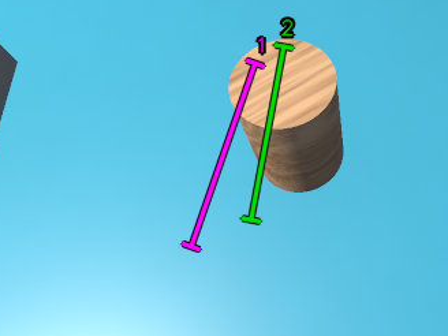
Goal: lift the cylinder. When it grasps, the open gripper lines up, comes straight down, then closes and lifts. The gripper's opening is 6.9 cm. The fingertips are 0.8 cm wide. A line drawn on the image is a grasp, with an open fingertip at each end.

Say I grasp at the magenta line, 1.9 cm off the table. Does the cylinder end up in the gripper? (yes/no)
no
